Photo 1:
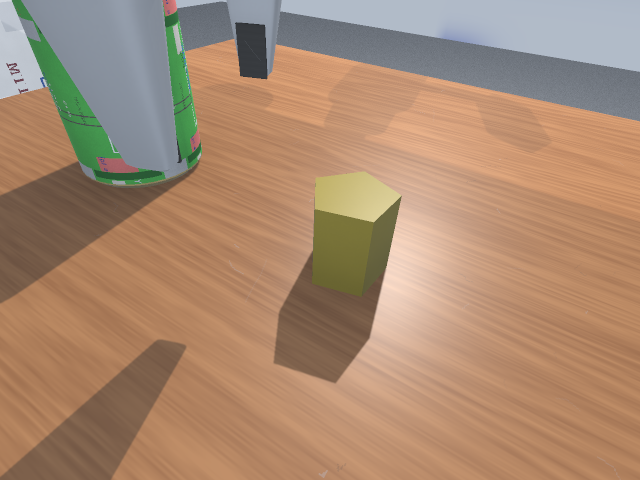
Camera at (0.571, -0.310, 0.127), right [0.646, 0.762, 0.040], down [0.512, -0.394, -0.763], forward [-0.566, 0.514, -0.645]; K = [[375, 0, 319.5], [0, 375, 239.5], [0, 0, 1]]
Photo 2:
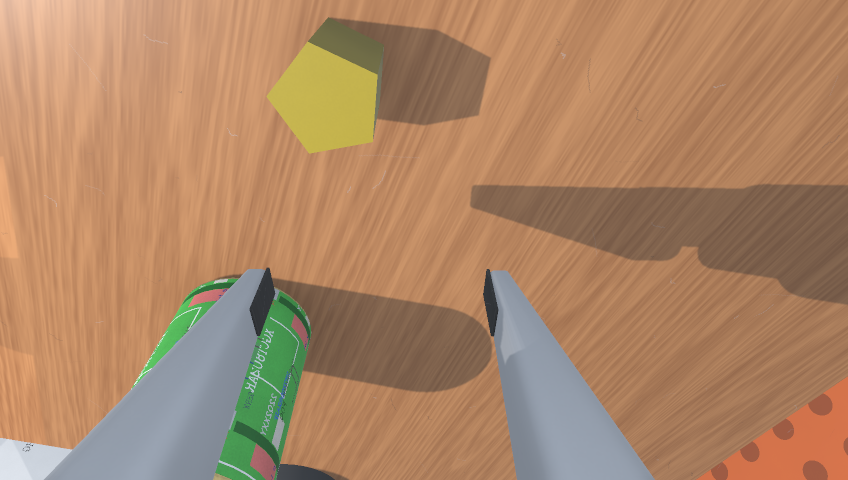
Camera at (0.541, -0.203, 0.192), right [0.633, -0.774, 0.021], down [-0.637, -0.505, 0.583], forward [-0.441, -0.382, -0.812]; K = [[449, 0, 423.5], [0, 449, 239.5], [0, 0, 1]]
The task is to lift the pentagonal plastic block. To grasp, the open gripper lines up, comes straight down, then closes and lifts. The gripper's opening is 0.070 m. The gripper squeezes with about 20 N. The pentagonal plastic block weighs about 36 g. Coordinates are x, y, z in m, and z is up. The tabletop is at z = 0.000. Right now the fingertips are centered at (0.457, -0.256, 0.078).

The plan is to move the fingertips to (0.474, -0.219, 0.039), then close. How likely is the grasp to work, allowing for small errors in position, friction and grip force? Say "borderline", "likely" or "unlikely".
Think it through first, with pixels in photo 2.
Open fingertips: (230, 129) and (428, 132)
Their height above the table: 0.039 m
Way in: clear.
The fingers overlap it by 0.003 m from their tips.
Width at the pads: 0.030 m
Once gripped, the pads press on it about 20° from head-on.
Weight: about 36 g
Center of mass: (335, 85), 0.011 m horizontally from the middle of where it's gripped
The pads can hold that.
Answer: likely
